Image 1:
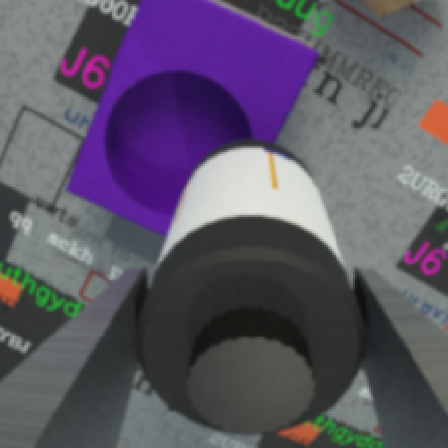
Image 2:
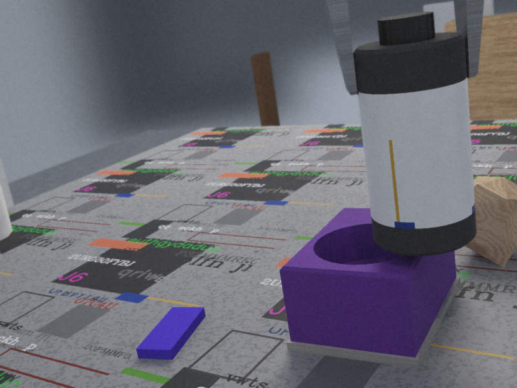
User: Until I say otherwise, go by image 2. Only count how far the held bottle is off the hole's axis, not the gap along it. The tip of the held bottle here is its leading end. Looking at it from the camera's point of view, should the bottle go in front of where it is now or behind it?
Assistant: behind

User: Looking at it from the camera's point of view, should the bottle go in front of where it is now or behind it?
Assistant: behind

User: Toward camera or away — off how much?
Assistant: 19 mm toward the camera.

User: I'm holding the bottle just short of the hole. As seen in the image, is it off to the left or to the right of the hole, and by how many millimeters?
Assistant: To the right, 32 mm
